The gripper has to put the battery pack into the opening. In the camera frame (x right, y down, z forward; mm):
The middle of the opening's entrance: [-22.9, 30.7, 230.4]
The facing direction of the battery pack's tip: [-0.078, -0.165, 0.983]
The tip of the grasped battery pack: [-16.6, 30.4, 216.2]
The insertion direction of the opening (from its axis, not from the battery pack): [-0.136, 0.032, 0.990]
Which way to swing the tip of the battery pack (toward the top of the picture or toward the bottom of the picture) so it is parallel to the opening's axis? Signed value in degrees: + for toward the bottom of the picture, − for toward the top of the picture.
11

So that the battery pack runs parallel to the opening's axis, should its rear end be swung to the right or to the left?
right

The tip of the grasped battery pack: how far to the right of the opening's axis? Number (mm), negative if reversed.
4
